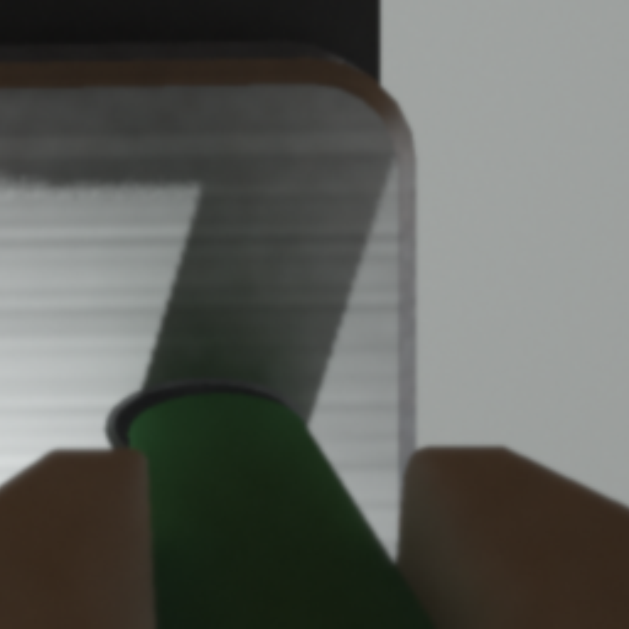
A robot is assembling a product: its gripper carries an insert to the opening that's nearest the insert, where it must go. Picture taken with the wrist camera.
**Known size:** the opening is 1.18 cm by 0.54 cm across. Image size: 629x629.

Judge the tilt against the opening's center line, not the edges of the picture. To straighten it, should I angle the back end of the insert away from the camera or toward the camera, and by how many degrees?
Away from the camera, 6 degrees
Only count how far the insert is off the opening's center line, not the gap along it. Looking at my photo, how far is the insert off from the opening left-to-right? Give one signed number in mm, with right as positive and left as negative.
+1 mm
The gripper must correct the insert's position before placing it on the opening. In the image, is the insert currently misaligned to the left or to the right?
To the right
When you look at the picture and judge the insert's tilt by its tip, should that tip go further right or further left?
The tip should go further right.
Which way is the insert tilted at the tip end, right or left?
Left
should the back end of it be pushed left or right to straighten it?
left
